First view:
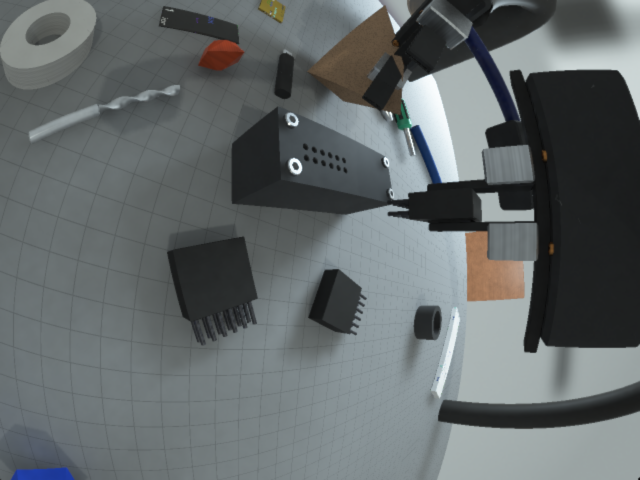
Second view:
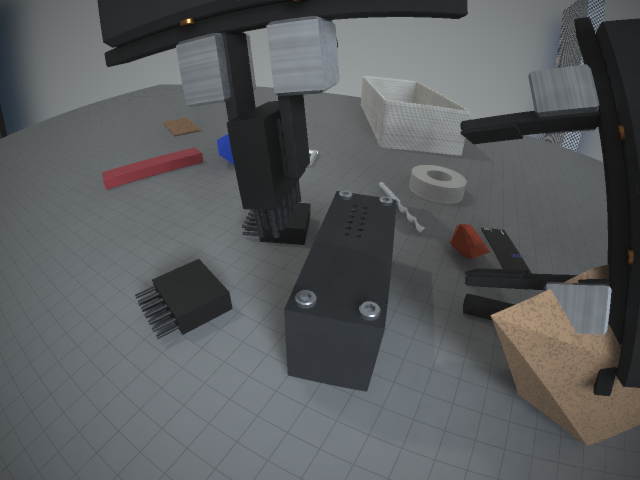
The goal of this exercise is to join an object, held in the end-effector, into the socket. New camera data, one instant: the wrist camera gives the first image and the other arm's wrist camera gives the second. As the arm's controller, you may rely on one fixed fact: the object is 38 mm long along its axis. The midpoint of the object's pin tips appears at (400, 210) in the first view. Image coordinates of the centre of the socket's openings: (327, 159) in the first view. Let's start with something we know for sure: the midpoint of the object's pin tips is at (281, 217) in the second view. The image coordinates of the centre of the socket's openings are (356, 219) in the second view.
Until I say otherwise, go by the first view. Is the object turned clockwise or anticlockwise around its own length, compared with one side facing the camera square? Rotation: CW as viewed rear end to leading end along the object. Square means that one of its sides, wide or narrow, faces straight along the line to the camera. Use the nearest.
clockwise

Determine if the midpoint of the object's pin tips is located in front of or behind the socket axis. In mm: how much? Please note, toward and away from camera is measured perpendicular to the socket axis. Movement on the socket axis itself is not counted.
behind, 24.3 mm

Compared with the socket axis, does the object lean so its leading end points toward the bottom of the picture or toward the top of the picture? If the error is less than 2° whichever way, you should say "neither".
up

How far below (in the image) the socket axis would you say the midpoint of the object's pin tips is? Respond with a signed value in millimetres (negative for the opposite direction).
32.3

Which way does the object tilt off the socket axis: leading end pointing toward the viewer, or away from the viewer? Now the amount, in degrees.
away, 2°

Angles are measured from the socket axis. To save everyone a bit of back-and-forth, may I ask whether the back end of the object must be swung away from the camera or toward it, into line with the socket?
Away

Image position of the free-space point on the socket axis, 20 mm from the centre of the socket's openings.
(364, 143)

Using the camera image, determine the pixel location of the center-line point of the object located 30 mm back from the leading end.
(460, 207)

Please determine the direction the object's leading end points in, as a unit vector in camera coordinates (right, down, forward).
[-0.73, 0.00, 0.69]

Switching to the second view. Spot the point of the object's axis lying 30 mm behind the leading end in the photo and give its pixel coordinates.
(269, 134)

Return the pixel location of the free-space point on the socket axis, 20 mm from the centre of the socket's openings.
(360, 178)

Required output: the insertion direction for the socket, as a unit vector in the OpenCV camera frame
[-0.04, 0.83, 0.56]

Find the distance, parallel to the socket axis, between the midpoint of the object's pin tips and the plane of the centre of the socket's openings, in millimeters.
15.7 mm

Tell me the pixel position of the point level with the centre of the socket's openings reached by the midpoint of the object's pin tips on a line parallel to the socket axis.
(282, 253)

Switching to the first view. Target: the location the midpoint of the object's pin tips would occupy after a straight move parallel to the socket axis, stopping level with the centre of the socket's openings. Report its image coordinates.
(373, 216)
